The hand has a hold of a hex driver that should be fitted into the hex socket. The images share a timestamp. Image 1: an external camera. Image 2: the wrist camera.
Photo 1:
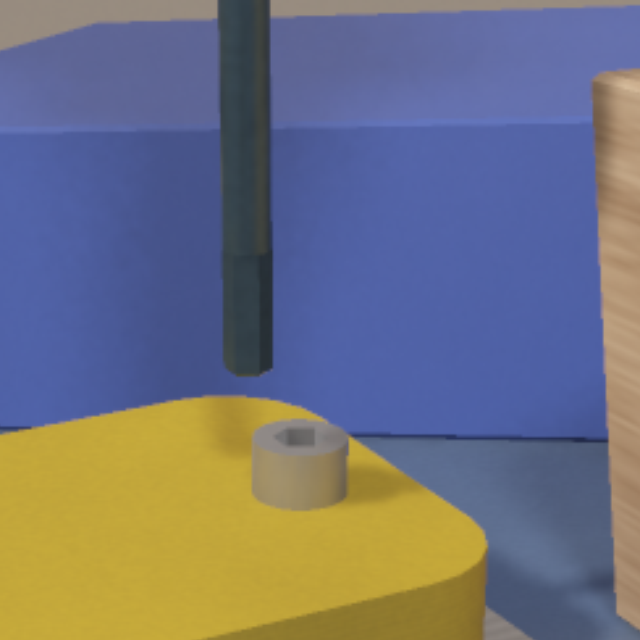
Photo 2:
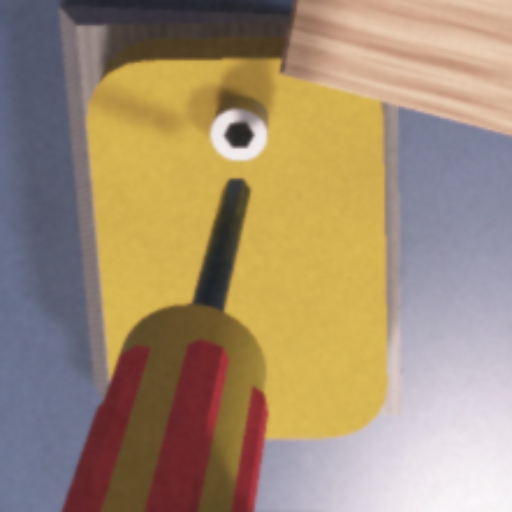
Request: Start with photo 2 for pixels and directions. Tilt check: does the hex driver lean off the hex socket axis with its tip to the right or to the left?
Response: right

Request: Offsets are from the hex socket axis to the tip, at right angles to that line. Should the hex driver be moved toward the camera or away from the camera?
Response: toward the camera
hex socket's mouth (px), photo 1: (300, 437)
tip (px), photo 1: (248, 370)
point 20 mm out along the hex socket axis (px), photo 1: (303, 198)
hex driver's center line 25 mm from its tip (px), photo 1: (244, 57)
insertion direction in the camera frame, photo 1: [-0.02, 0.91, 0.41]
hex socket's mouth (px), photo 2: (239, 135)
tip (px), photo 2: (237, 188)
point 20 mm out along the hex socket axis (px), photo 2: (225, 204)
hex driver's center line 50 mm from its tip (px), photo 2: (178, 427)
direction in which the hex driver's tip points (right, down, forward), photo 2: [0.06, -0.30, 0.95]
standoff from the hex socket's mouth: 6.7 mm
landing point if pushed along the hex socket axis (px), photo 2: (241, 166)
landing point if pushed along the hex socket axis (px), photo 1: (248, 448)

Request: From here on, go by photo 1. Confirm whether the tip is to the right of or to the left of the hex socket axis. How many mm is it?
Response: left, 4.2 mm

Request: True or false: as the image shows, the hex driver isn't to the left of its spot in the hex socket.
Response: False
